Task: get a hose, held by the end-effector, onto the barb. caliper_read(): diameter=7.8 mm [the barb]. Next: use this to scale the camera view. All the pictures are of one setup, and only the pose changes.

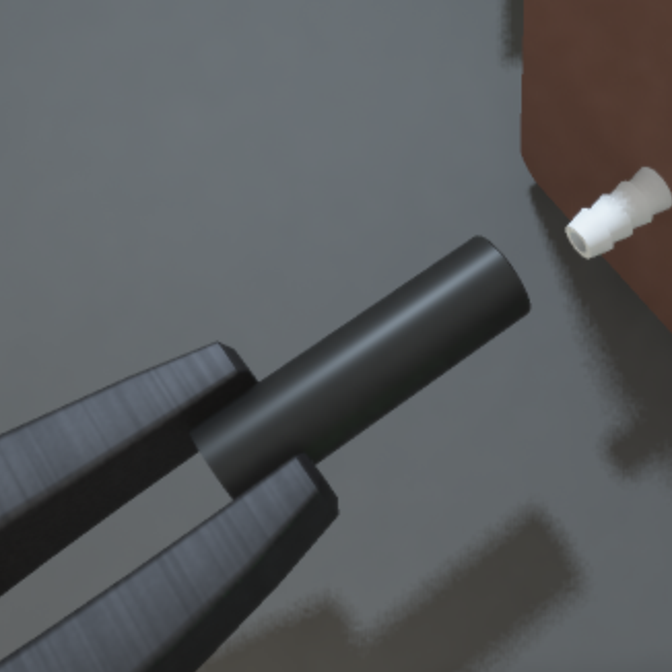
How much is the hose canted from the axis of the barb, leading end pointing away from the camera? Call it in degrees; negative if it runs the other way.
0

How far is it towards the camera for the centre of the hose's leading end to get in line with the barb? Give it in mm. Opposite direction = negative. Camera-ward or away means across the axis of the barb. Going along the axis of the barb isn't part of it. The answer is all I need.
-8

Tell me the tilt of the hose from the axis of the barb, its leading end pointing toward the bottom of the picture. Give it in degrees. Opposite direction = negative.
0

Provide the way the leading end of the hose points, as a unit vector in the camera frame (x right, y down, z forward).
[0.80, -0.55, 0.25]

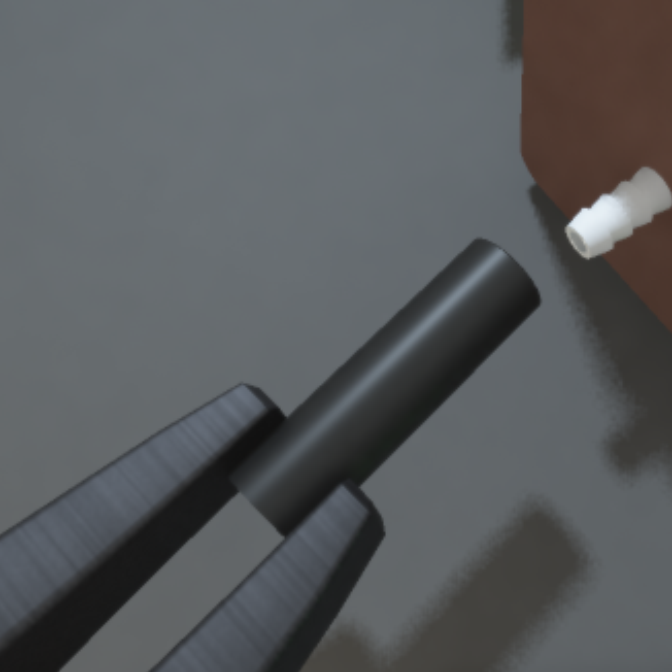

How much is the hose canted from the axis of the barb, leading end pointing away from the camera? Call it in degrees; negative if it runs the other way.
3

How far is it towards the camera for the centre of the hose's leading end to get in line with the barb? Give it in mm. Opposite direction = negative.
-7

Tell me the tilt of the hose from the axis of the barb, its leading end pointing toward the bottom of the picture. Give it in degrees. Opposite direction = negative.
-9

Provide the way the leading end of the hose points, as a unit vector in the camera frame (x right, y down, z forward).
[0.69, -0.66, 0.29]

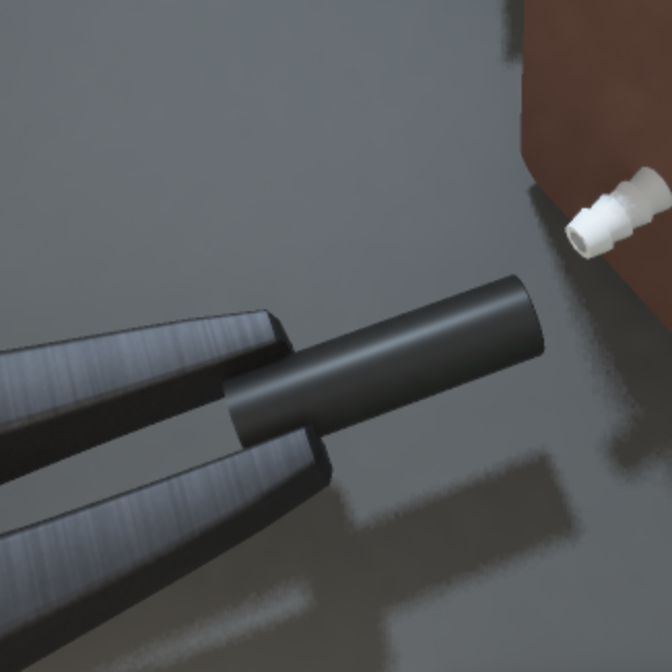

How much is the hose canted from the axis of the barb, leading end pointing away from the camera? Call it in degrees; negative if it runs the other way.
-4

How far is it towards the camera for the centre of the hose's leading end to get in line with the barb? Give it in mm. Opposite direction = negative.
6

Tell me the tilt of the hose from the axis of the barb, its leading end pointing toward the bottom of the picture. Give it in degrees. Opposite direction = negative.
15

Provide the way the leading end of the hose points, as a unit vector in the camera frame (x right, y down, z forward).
[0.93, -0.33, 0.15]

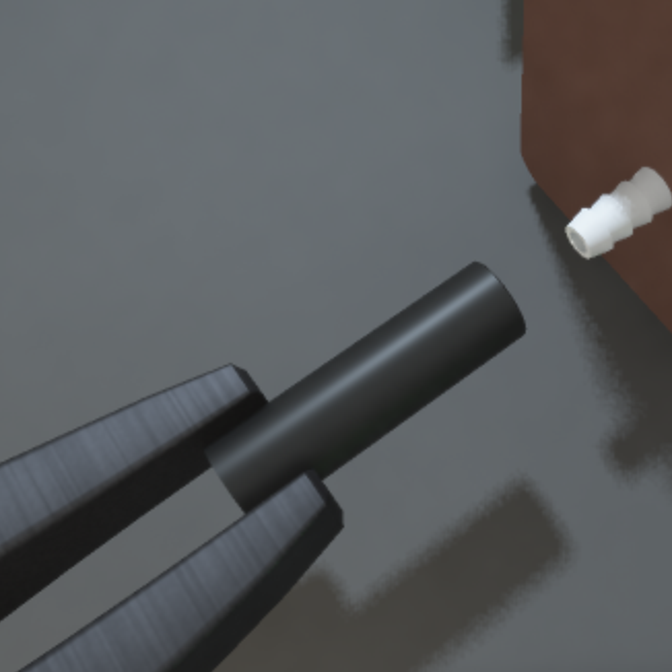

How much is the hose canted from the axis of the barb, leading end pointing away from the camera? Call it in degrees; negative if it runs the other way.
0

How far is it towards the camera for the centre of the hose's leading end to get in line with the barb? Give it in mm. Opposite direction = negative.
0

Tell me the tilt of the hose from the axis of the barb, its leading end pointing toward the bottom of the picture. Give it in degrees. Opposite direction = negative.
0

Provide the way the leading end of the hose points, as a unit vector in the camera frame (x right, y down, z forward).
[0.80, -0.55, 0.25]

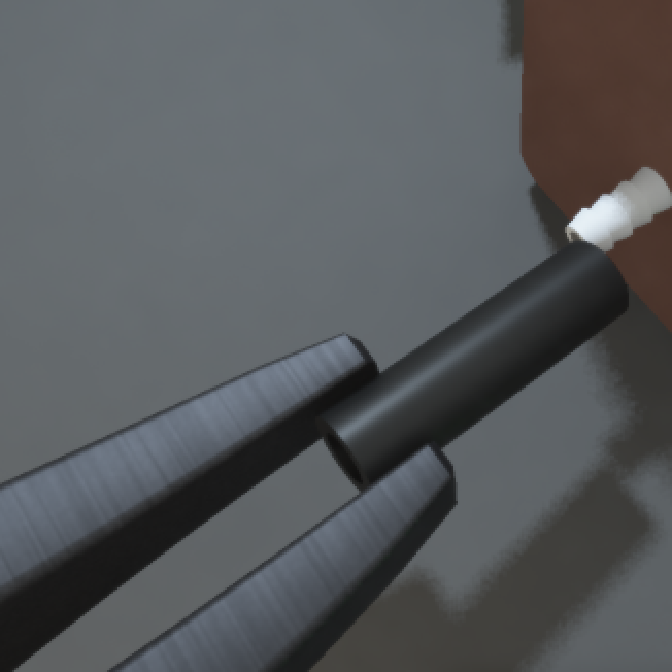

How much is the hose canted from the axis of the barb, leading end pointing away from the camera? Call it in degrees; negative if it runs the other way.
9

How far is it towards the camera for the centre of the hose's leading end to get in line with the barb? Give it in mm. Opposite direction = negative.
-2

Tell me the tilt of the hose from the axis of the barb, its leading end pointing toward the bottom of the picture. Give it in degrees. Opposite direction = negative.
0

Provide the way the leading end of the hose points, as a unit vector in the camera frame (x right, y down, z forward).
[0.77, -0.51, 0.40]

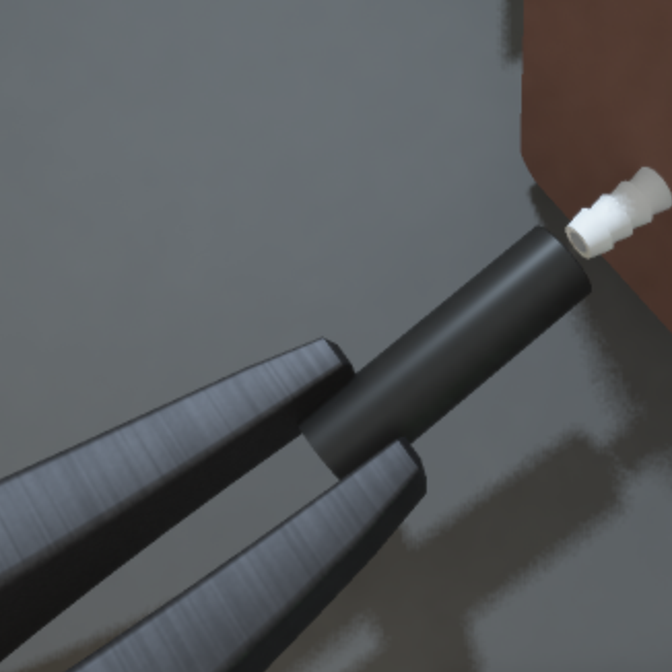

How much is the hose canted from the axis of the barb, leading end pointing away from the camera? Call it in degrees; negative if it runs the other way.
-6

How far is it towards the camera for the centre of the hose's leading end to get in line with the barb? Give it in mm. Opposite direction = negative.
2

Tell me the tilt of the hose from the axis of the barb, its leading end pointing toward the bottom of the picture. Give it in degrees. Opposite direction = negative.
-4

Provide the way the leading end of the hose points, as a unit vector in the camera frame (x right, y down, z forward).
[0.77, -0.63, 0.14]

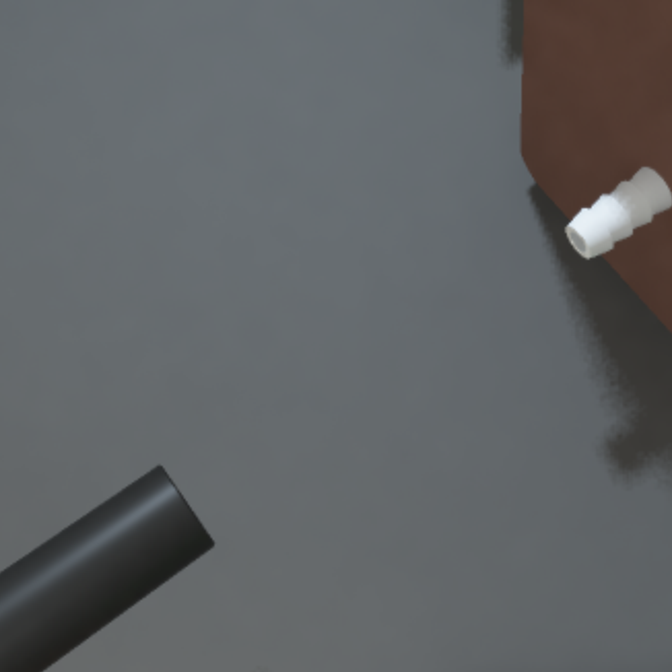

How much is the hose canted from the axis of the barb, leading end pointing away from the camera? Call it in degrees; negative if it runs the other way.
7

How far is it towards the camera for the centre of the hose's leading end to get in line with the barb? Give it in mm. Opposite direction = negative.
-1

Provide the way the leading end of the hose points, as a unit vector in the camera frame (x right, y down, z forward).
[0.77, -0.53, 0.37]

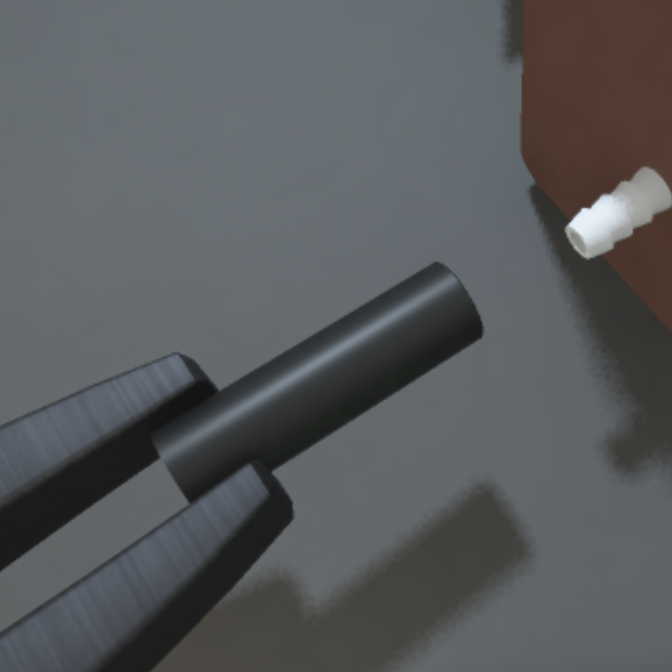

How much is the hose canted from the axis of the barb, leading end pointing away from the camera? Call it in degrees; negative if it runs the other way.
3

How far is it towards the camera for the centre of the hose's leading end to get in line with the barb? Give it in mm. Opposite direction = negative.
1

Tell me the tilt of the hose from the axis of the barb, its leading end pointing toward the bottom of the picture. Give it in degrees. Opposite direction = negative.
3

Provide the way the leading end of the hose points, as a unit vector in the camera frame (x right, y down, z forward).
[0.82, -0.50, 0.30]
